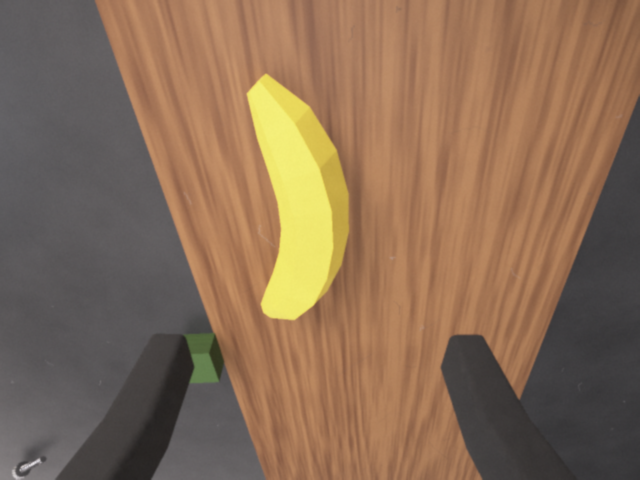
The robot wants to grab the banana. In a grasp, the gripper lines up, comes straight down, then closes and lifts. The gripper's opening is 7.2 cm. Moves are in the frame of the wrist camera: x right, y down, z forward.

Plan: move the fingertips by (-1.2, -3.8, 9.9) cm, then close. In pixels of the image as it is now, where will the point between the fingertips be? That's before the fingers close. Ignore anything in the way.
(296, 228)

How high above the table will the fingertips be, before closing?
0.8 cm

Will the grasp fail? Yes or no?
No
